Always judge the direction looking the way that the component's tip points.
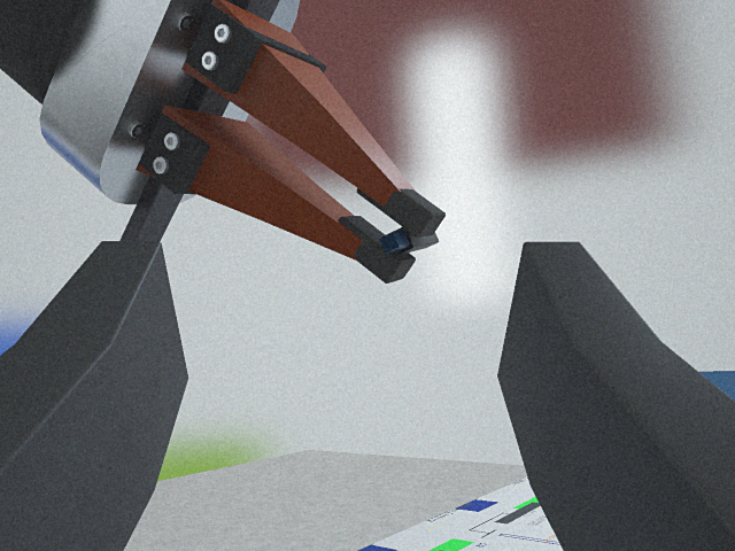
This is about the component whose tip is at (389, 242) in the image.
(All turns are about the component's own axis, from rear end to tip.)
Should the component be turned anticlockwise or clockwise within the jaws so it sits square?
clockwise

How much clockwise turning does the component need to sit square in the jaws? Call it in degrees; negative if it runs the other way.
30
